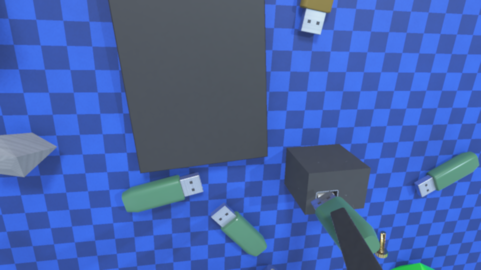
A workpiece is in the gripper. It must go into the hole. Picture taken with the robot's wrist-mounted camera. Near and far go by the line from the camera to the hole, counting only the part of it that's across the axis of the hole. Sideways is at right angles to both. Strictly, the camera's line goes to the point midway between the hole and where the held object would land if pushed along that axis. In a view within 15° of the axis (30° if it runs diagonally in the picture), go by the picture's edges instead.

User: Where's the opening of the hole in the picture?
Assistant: x=327, y=195
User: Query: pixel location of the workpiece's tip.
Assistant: x=321, y=199
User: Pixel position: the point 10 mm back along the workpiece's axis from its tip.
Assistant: x=328, y=207
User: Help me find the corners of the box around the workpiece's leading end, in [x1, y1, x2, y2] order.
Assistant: [310, 190, 333, 208]
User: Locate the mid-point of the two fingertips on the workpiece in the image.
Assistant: x=345, y=227
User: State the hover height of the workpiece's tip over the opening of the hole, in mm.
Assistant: 8.4 mm
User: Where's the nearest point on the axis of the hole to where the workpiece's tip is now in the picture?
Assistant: x=334, y=203
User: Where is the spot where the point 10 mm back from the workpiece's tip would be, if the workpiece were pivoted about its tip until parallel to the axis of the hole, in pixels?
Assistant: x=330, y=210
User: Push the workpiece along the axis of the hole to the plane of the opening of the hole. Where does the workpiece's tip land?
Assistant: x=315, y=191
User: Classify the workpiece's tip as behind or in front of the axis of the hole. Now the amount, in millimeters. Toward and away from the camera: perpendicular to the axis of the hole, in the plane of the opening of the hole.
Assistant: in front, 7.3 mm
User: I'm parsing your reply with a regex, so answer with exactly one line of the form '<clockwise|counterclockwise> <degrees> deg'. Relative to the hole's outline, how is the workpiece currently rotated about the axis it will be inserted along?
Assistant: counterclockwise 29.3 deg
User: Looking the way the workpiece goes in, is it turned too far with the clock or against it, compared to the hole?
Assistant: Against it
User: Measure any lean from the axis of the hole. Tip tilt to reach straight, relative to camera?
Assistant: 10.5° toward the camera.
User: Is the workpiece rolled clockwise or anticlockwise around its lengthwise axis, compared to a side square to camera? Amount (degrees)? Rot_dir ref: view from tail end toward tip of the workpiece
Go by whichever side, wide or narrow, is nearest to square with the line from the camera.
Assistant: clockwise, 10.6°
